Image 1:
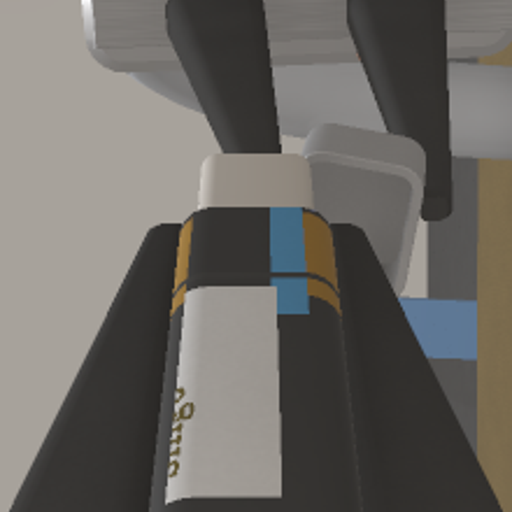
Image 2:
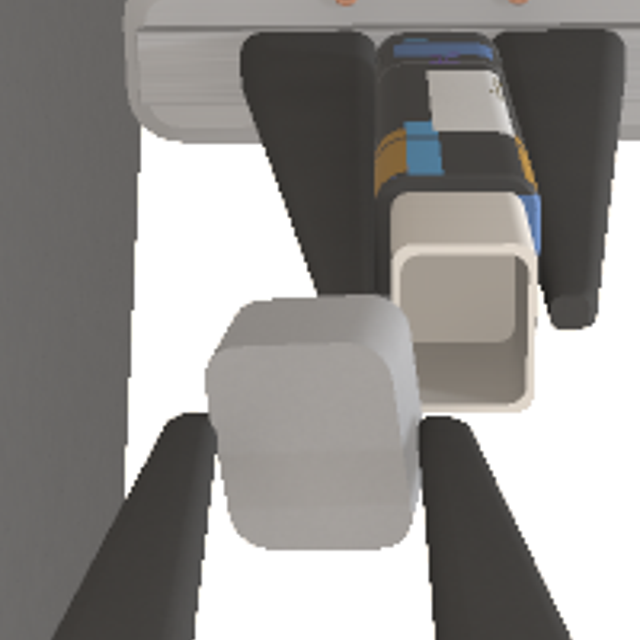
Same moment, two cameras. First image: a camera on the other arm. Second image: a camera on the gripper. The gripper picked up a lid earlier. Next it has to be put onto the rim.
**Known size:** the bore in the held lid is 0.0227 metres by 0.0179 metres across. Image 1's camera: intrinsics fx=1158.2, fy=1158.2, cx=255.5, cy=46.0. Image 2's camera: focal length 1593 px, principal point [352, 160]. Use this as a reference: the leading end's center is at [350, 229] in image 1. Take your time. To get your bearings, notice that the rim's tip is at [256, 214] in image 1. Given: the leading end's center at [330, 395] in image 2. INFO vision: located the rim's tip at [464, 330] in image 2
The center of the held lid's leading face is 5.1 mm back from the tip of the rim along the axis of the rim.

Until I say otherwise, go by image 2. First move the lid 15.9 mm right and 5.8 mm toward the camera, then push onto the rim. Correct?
Not yet. Swing the lid's rear end 10° right and 4° toward the camera, pivoting on its leading end. Roll it 7° clockwise, as seen from its rear end. Then make that move, and guide it straight on.

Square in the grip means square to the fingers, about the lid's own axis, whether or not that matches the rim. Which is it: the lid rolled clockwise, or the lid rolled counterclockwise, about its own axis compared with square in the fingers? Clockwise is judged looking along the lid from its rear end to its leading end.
Counterclockwise
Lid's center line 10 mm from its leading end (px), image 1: [356, 202]
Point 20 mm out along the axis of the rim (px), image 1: [256, 154]
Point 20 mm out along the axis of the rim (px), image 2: [473, 405]
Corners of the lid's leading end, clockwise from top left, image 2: [225, 299], [405, 291], [433, 490], [260, 492]
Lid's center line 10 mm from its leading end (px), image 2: [312, 439]
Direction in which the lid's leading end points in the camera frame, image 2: [0.19, -0.36, 0.91]
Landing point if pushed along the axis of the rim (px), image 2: [331, 376]
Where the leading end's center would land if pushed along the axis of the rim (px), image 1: [353, 245]

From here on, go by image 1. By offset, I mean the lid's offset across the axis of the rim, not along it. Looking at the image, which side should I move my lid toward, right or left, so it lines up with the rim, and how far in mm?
Left, 15.3 mm

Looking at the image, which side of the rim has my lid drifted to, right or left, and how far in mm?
Right, 15.3 mm
